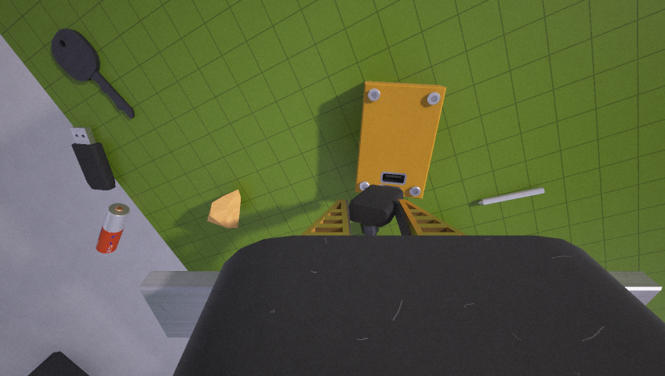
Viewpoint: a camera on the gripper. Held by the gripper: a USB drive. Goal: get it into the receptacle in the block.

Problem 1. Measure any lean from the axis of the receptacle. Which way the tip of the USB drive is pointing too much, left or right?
It points too much to the right.
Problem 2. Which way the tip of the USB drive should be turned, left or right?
It should be turned to the left.
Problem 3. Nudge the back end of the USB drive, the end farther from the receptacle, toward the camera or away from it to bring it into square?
Away from it
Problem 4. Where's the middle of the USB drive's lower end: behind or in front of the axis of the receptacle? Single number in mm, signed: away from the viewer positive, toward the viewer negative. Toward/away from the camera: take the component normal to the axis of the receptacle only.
2.1
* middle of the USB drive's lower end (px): [389, 189]
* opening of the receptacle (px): [393, 178]
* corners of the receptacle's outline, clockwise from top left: [383, 173], [405, 175], [403, 183], [382, 181]
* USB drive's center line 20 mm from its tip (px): [381, 198]
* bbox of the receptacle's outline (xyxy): [382, 173, 405, 183]
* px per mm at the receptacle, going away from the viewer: 1.5
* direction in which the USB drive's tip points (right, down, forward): [0.39, -0.22, 0.89]
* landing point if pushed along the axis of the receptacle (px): [388, 182]
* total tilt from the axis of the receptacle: 19 degrees
